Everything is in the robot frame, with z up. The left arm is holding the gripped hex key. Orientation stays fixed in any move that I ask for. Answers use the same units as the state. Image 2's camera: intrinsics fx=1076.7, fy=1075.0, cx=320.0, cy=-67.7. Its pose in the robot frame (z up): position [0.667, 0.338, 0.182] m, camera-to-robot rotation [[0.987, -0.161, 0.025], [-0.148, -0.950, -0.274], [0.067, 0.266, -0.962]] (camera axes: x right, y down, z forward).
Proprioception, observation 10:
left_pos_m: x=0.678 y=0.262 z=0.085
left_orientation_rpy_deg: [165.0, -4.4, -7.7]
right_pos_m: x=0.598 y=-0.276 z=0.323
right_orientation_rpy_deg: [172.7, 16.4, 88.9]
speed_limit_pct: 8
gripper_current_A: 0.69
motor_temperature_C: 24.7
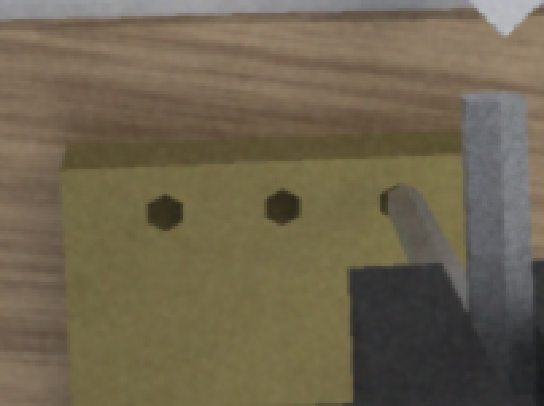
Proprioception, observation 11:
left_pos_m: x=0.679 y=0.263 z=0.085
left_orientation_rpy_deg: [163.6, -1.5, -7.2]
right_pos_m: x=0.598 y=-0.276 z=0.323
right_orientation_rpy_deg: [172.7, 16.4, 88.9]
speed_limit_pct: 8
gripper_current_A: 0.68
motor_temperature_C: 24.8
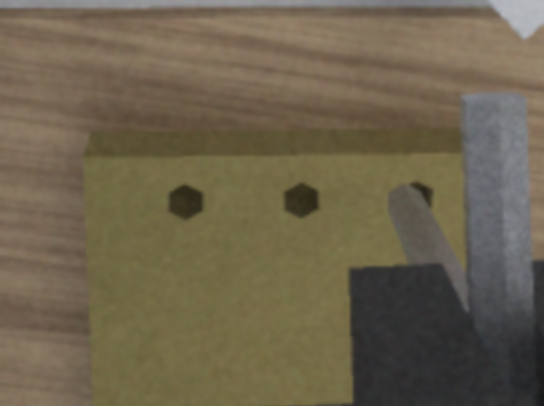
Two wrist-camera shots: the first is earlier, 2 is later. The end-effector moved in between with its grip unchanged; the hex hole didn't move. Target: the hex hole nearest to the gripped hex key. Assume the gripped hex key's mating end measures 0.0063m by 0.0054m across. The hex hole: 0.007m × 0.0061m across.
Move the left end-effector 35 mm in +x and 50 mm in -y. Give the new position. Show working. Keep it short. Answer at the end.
Now at x=0.679 y=0.263 z=0.085
Move by x=0.035 y=-0.050 z=0.000
x: 0.679 + 0.035 = 0.714
y: 0.263 - 0.050 = 0.213
z: 0.085 + 0.000 = 0.085
Answer: x=0.714 y=0.213 z=0.085
